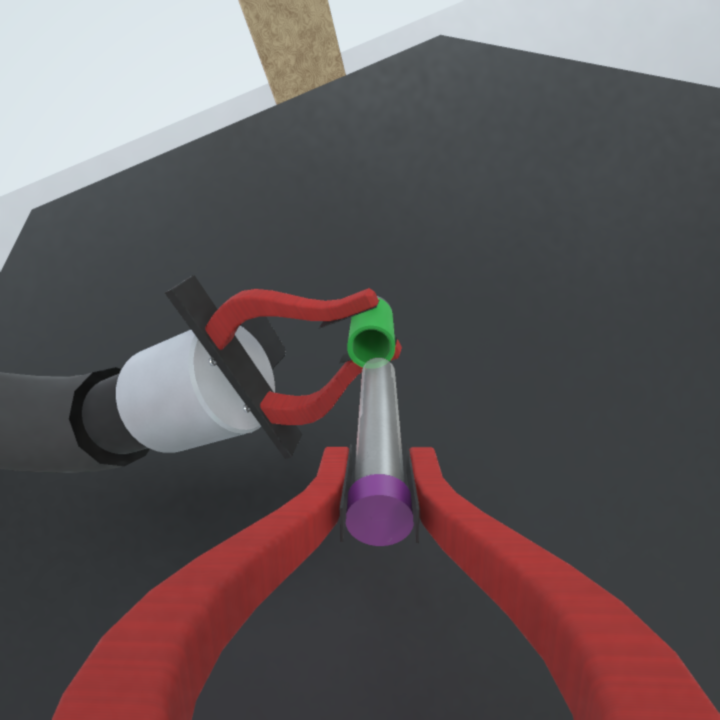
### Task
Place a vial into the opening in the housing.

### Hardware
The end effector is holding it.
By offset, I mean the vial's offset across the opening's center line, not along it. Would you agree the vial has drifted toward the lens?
No
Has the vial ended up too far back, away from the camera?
Yes
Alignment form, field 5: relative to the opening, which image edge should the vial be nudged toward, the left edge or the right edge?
Left edge
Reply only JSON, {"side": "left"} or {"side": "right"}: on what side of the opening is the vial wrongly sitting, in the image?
{"side": "right"}
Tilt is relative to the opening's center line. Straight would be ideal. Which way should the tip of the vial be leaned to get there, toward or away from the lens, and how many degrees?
Toward the lens, 3°
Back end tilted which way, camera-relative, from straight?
Toward the camera.
